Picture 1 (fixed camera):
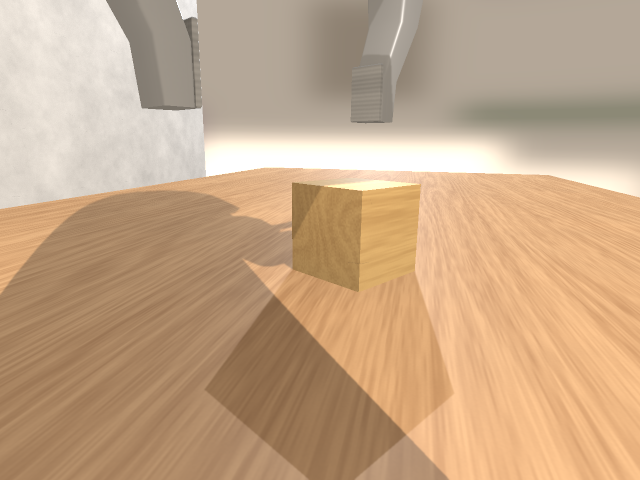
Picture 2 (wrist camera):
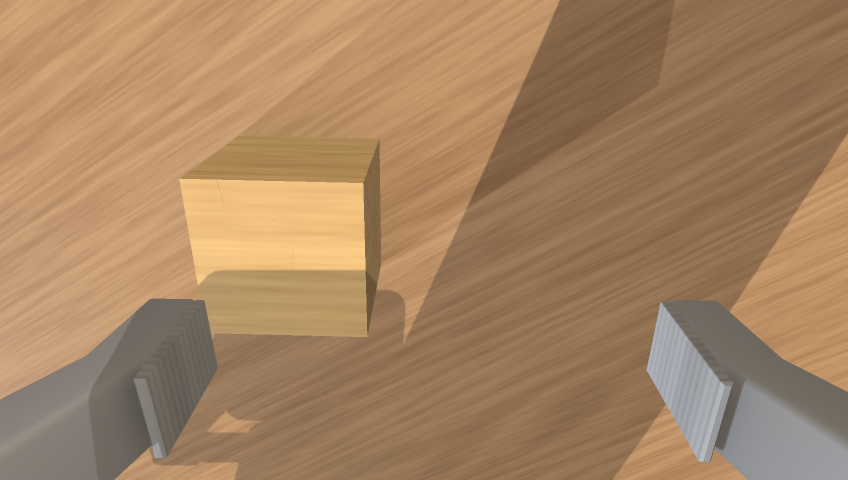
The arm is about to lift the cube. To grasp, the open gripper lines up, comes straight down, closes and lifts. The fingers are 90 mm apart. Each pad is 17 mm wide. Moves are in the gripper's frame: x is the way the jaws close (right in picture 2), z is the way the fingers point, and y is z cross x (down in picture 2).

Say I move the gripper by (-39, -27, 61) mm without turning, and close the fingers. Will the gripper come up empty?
No.

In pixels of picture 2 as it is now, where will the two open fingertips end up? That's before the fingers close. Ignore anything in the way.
(141, 133) and (453, 133)

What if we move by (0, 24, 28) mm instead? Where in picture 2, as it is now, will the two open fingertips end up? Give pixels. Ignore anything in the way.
(265, 348) and (598, 349)

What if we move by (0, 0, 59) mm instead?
(284, 223) and (579, 223)
